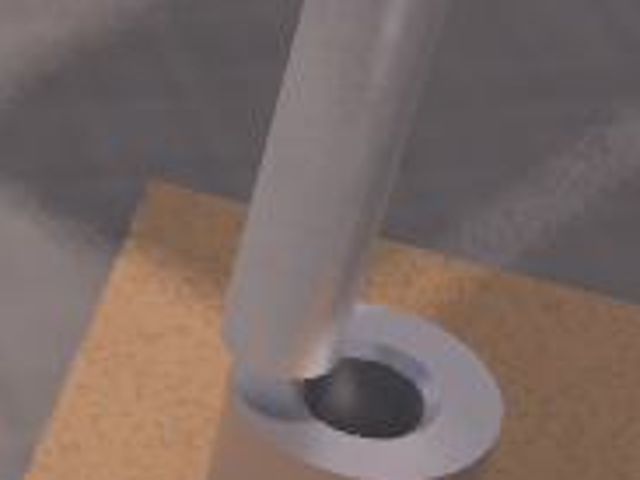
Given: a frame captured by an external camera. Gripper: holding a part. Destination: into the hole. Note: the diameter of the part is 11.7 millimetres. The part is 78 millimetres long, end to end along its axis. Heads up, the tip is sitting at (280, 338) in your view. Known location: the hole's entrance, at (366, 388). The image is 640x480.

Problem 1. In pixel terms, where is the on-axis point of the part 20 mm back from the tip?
(329, 165)
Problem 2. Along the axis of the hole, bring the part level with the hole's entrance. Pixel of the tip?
(268, 387)
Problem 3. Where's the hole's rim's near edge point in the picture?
(357, 427)
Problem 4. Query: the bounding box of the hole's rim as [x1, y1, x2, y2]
[303, 347, 428, 430]
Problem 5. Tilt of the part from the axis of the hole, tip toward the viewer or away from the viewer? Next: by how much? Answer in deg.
toward, 2°
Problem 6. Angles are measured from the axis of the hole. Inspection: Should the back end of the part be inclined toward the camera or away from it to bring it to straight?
The back end should be inclined 2° toward the camera.
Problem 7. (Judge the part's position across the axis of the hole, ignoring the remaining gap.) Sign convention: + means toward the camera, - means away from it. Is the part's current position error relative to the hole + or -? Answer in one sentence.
The error is +.
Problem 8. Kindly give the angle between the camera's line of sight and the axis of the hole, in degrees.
51°
